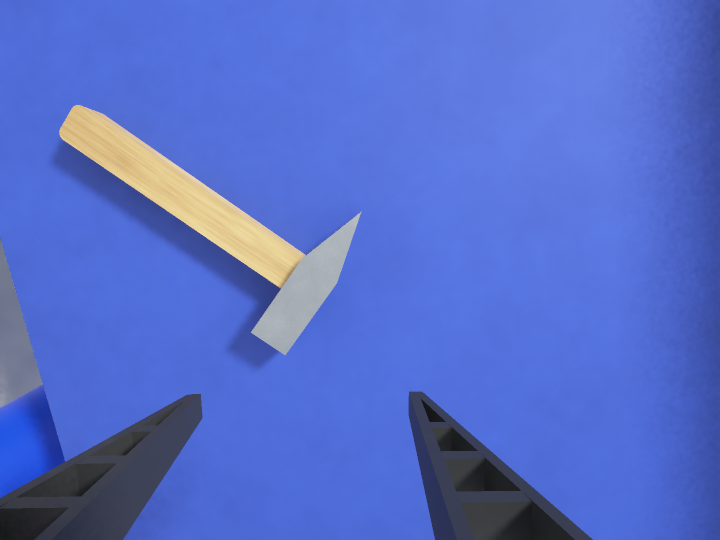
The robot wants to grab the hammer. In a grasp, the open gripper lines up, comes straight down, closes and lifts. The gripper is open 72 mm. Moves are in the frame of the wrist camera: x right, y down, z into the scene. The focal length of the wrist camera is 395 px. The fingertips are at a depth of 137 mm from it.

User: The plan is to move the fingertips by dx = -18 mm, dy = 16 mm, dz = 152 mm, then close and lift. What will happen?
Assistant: The fingers miss it, and close on air.
